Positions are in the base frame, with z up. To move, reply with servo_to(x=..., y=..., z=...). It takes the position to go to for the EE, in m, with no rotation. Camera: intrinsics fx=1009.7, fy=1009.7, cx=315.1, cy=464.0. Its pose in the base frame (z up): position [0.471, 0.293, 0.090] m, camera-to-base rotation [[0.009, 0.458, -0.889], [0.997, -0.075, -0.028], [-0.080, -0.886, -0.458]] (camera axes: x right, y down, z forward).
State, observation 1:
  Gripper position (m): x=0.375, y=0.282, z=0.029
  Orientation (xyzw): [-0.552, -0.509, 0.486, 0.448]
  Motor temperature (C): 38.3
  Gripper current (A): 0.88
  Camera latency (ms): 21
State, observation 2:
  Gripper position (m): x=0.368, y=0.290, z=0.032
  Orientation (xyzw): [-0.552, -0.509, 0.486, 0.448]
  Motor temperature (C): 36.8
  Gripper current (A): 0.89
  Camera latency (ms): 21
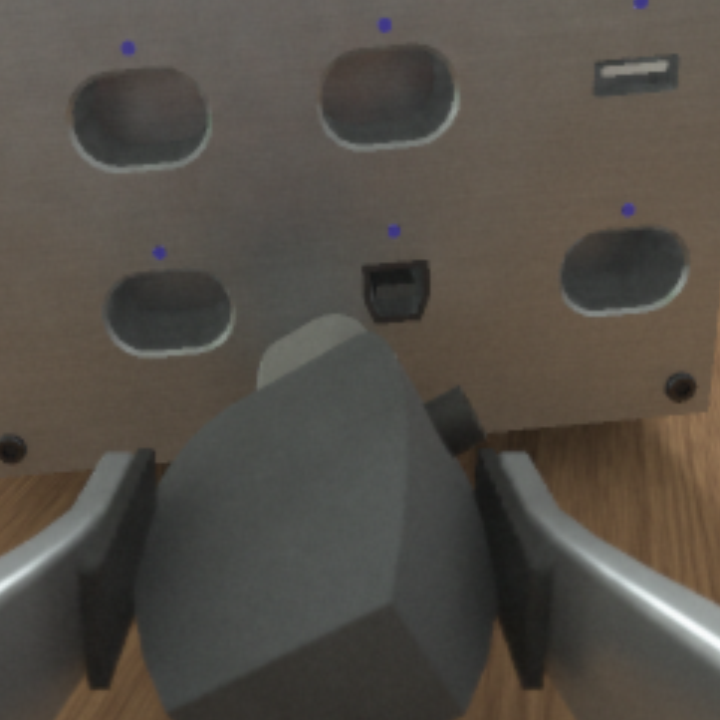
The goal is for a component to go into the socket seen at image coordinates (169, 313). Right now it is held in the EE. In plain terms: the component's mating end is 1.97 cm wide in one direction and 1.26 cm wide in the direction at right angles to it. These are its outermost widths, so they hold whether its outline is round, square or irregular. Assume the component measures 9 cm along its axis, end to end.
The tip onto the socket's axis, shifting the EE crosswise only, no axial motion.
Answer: servo_to(x=0.369, y=0.267, z=0.042)
